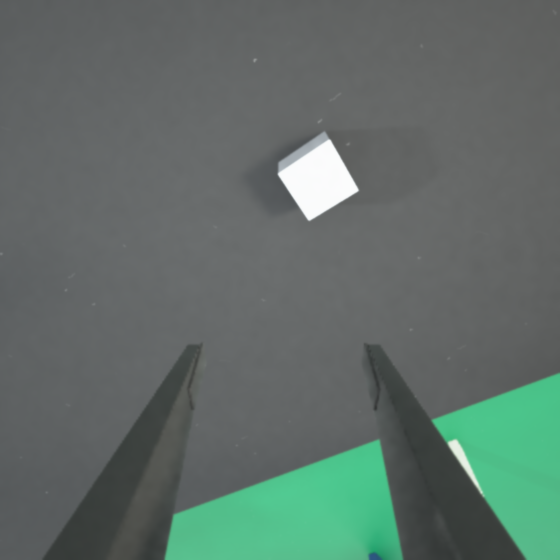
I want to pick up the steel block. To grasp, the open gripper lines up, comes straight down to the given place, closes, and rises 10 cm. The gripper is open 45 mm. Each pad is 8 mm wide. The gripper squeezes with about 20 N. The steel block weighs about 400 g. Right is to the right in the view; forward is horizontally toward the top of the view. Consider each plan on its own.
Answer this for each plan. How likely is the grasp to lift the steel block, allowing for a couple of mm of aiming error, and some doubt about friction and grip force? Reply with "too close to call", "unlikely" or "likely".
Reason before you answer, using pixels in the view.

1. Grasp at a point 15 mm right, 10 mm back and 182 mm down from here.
Open fingertips: (272, 192) and (334, 192)
Their height above the table: 20 mm
Way in: a finger hits the steel block at (337, 192).
Answer: unlikely

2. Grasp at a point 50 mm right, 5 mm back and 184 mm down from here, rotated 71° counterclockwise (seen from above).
Open fingertips: (340, 212) and (366, 153)
Their height above the table: 18 mm
Way in: clear.
The fingers overlap it by 14 mm from their tips.
They meet a corner or a slope.
That's too steep for friction to hold.
Answer: unlikely
